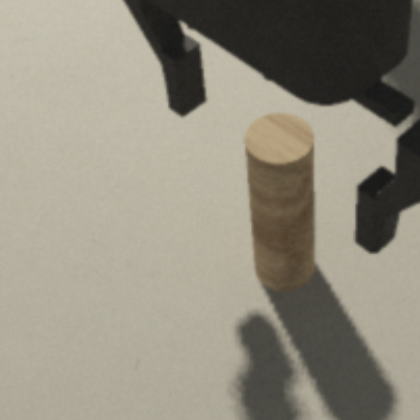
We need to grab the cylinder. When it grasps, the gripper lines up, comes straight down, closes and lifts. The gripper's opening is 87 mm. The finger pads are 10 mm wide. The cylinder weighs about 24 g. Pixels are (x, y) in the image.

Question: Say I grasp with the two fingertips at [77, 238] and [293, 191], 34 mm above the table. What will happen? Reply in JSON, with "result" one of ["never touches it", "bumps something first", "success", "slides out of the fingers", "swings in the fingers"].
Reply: {"result": "bumps something first"}
